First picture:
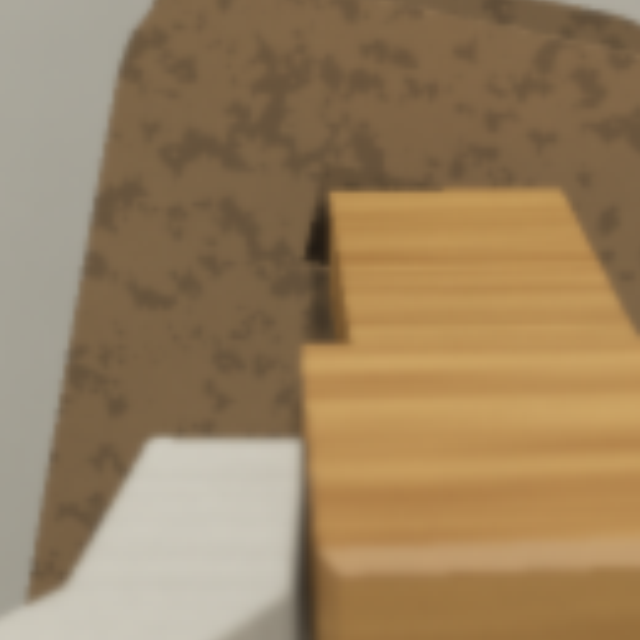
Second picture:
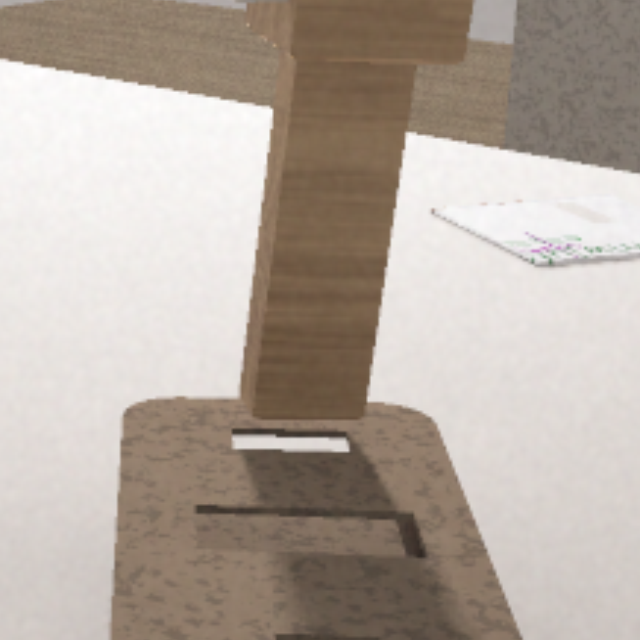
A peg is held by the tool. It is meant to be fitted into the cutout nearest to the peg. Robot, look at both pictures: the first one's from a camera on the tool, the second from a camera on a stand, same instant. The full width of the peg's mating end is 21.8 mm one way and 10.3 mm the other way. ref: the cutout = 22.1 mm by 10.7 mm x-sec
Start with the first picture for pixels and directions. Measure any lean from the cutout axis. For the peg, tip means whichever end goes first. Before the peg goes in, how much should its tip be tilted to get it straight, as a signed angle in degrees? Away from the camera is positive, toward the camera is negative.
+2°
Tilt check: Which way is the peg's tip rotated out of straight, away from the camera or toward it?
The tip is rotated 2° toward the camera.
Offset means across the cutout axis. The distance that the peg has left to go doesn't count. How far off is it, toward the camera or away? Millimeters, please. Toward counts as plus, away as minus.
+1 mm
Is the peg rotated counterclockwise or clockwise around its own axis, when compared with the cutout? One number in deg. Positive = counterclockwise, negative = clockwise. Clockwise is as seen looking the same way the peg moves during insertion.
12
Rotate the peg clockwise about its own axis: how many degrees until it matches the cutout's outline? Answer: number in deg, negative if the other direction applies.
12
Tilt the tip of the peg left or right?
Right
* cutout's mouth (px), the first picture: [423, 236]
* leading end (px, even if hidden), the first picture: [444, 239]
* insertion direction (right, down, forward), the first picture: [0.00, -0.27, 0.96]
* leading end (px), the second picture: [300, 411]
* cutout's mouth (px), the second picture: [290, 439]
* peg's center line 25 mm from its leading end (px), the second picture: [316, 288]
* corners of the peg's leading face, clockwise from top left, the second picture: [245, 403], [342, 404], [355, 420], [256, 419]
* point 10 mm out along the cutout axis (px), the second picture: [293, 390]
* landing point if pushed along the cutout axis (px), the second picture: [298, 436]
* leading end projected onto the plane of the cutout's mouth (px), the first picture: [442, 225]
